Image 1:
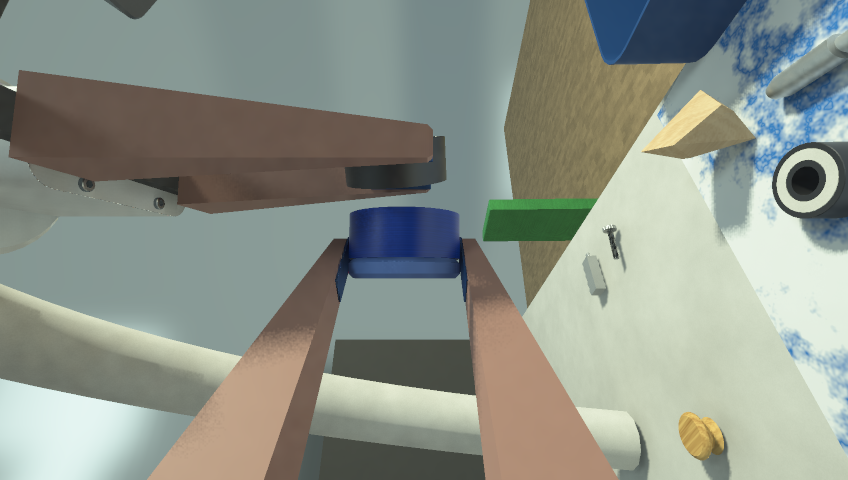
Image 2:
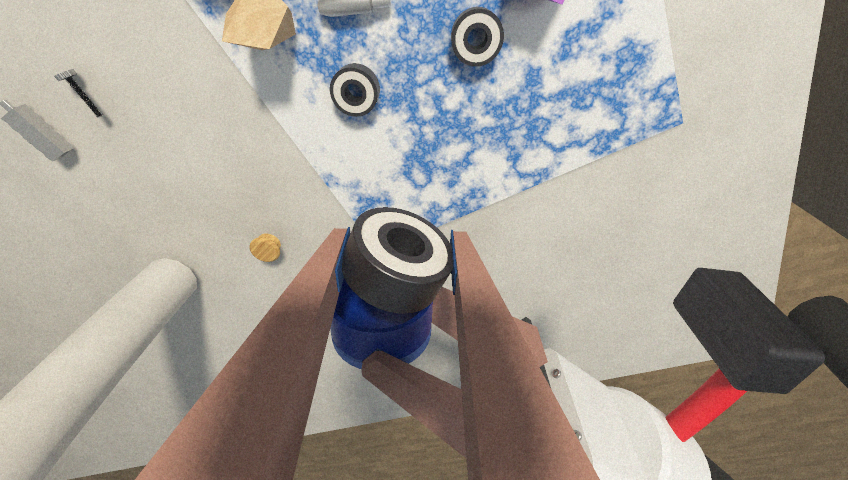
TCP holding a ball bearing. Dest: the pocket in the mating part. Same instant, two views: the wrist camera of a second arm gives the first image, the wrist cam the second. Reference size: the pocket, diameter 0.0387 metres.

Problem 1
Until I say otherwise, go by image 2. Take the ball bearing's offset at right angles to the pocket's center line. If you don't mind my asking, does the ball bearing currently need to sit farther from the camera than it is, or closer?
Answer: farther
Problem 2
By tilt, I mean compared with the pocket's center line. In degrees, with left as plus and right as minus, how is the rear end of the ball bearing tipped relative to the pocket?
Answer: -20°
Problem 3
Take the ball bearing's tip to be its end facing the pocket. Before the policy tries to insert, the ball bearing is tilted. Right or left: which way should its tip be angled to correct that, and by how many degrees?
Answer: Right, 20 degrees
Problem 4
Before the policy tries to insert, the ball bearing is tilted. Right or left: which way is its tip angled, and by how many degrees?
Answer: Left, 20 degrees
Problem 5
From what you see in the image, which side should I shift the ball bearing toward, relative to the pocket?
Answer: The left
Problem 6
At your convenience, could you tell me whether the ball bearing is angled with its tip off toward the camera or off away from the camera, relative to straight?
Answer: Away
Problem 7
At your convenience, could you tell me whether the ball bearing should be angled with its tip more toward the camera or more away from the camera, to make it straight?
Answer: Toward
